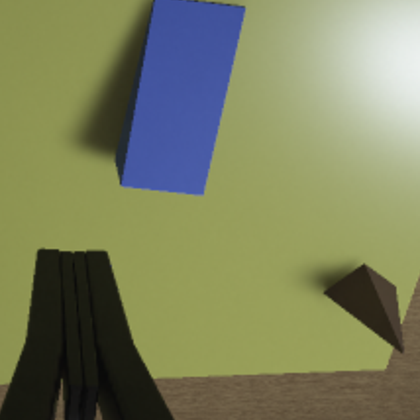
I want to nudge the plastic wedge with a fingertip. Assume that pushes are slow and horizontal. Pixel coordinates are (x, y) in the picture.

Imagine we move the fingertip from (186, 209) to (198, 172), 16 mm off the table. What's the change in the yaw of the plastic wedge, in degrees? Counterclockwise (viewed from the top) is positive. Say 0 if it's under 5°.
8
